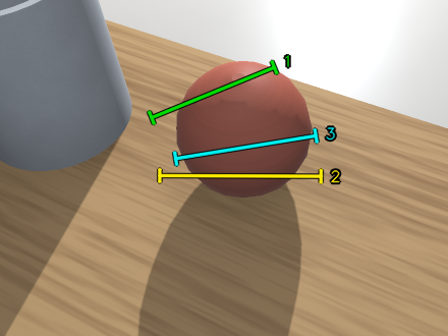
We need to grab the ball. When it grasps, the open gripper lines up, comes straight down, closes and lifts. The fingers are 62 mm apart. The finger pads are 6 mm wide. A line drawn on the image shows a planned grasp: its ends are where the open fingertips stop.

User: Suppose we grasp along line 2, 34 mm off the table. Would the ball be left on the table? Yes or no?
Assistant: Yes
